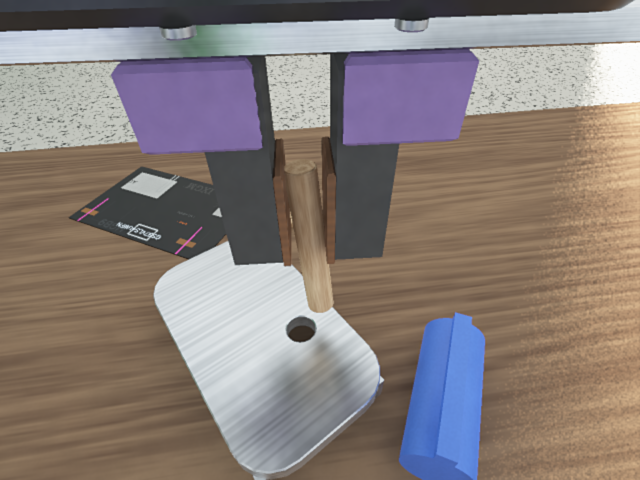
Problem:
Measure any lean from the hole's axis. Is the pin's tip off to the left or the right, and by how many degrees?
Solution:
The right, 5°
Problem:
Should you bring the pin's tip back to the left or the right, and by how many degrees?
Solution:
The left, 5°
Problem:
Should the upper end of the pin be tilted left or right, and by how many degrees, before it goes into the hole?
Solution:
Right, 5 degrees
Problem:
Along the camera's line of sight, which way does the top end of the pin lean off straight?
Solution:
Away from the camera
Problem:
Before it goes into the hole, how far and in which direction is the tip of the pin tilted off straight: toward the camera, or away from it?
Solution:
6° toward the camera
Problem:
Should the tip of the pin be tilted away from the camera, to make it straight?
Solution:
Yes
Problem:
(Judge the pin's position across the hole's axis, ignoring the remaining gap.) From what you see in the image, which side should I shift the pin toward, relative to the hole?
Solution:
The left
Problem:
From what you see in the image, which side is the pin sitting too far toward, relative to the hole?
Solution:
The right
